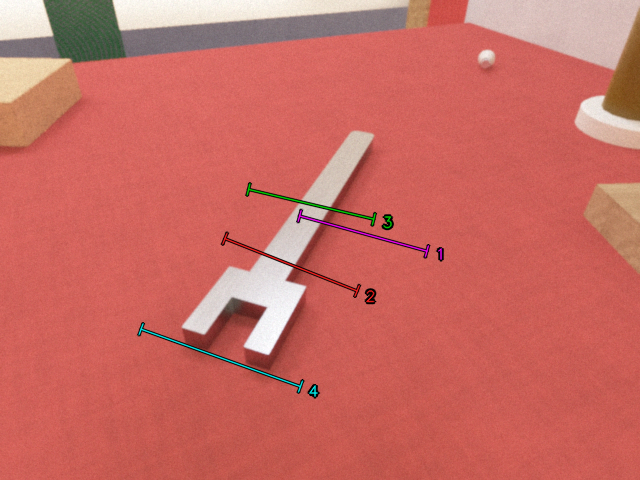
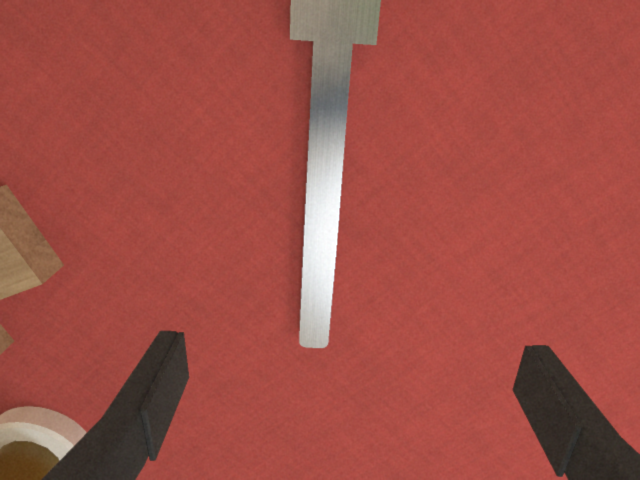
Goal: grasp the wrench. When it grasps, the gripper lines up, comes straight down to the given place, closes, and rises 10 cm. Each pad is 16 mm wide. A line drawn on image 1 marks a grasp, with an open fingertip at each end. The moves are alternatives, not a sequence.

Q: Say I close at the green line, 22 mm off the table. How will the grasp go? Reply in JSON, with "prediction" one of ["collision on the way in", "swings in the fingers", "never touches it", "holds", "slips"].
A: {"prediction": "never touches it"}

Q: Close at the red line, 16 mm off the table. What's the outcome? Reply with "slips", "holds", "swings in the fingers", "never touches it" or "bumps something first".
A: never touches it

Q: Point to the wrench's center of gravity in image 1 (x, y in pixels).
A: (308, 221)
